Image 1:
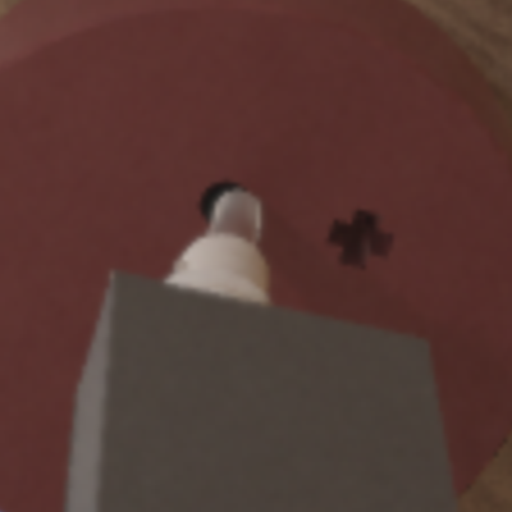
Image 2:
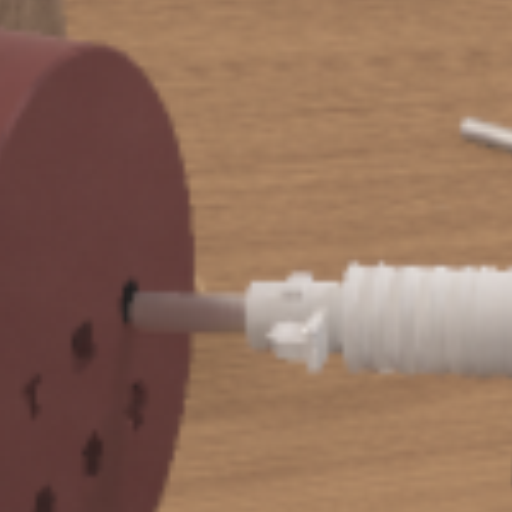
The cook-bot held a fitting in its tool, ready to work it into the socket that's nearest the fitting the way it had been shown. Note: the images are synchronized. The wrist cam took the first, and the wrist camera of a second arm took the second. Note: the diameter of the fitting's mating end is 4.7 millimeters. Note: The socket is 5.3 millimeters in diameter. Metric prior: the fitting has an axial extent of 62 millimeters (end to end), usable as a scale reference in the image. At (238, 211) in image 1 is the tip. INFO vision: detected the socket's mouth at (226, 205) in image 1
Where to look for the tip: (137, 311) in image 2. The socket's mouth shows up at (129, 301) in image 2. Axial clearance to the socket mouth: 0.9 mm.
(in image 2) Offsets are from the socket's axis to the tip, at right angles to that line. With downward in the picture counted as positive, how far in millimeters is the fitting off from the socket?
+1 mm

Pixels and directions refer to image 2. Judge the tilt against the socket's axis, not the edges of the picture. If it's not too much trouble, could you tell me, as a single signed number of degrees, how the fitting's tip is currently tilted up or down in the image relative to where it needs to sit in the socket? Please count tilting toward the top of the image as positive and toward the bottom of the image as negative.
-7°

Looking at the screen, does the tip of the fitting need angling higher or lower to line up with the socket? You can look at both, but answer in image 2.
Higher

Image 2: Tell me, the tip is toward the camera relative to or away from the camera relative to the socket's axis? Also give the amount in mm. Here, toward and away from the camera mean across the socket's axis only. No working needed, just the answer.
Away, 1 mm
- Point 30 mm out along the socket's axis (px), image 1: (219, 379)
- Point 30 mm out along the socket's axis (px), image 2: (371, 341)
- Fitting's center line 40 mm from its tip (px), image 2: (466, 322)
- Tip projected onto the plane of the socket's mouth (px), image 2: (130, 310)
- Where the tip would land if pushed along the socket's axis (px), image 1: (238, 207)

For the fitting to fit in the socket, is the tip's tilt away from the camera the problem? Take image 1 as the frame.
Yes

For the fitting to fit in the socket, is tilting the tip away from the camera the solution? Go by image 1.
No
